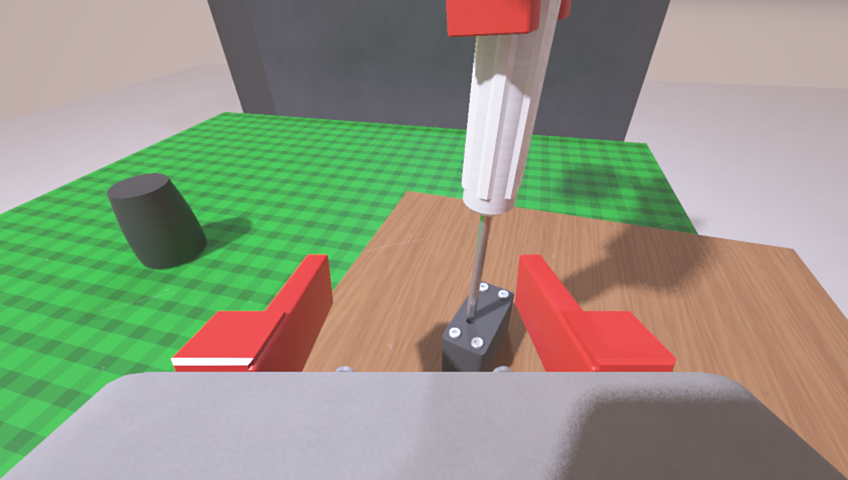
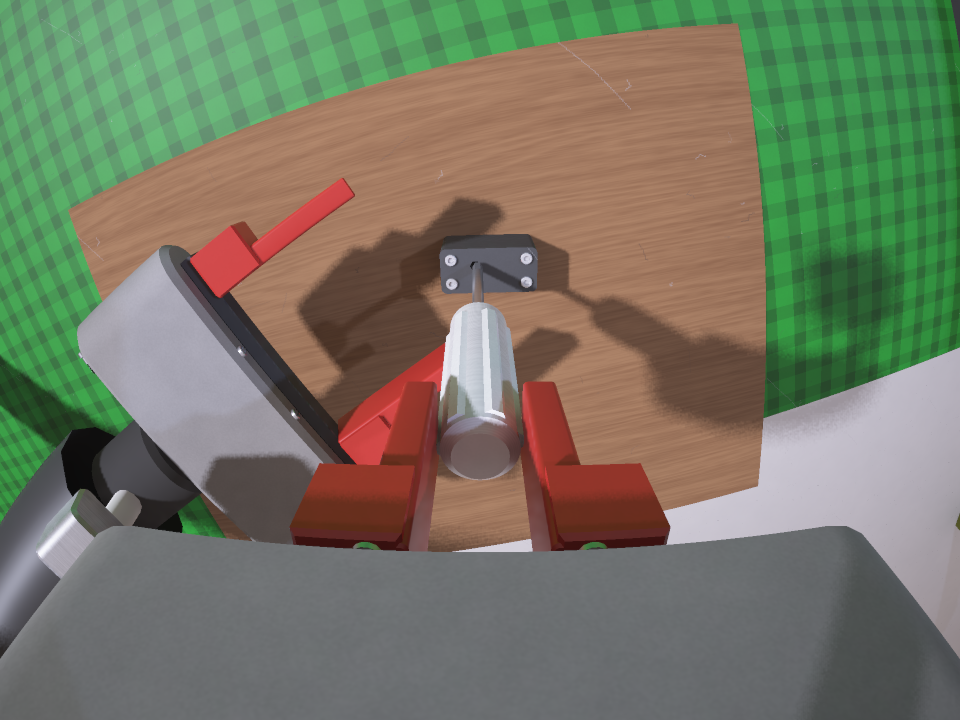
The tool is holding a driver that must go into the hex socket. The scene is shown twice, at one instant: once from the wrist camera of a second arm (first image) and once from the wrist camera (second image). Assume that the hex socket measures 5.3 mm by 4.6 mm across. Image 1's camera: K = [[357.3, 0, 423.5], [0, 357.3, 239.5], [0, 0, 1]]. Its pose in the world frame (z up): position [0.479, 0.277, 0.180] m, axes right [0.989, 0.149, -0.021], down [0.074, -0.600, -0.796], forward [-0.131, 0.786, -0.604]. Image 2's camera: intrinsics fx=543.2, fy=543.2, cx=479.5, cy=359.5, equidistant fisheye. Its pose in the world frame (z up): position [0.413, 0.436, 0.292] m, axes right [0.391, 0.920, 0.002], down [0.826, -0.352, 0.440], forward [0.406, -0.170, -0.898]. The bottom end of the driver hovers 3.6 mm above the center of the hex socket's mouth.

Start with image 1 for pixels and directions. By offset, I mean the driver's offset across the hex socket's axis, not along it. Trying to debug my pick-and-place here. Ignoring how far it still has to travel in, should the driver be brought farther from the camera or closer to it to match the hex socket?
Closer
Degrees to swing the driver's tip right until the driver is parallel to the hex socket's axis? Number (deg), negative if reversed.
3
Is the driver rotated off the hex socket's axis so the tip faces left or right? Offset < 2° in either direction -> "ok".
left
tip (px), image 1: (470, 314)
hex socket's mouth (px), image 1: (470, 320)
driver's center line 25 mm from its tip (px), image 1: (476, 280)
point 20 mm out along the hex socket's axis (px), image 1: (473, 294)
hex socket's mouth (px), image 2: (475, 266)
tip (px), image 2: (477, 266)
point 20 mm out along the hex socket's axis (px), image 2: (474, 278)
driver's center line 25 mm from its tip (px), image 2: (477, 284)
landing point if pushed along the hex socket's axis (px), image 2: (477, 264)
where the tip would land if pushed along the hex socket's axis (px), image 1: (470, 318)
